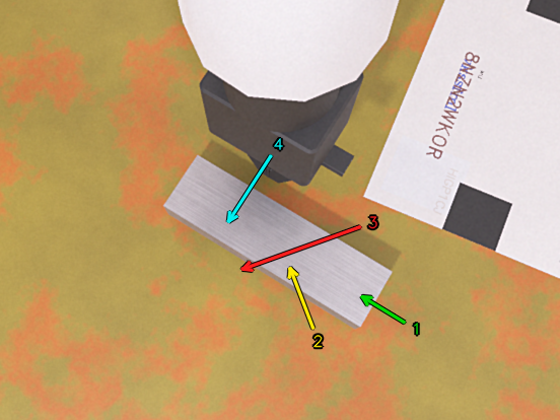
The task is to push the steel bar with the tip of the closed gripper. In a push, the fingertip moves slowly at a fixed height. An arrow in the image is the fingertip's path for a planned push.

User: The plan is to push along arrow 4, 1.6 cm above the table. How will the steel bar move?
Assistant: It slides, and turns counterclockwise by about 20° (seen from above).
